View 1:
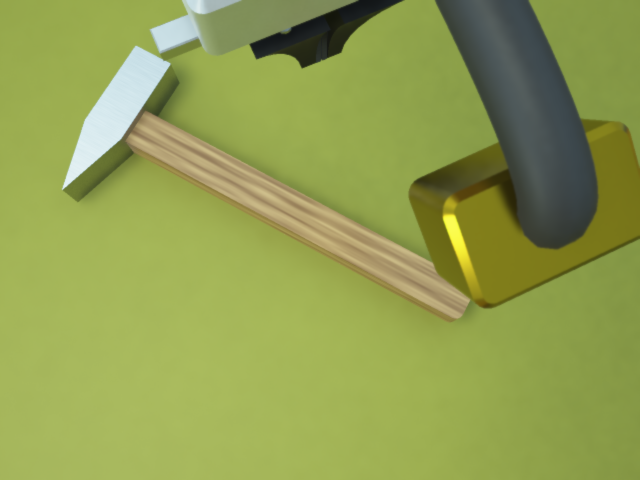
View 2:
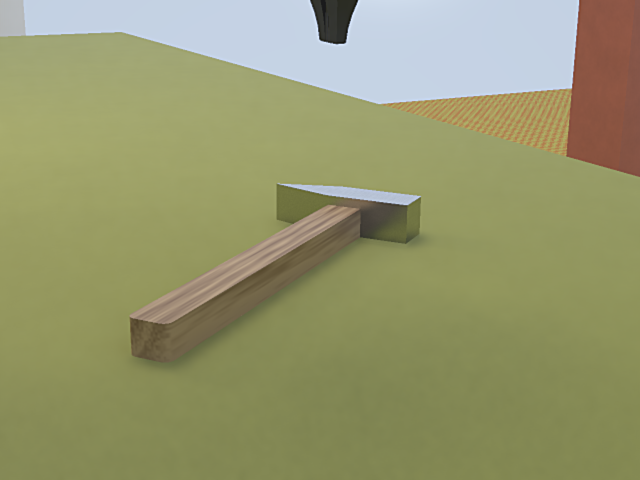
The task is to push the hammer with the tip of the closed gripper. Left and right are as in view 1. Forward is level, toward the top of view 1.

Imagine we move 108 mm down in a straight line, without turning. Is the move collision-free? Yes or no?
Yes
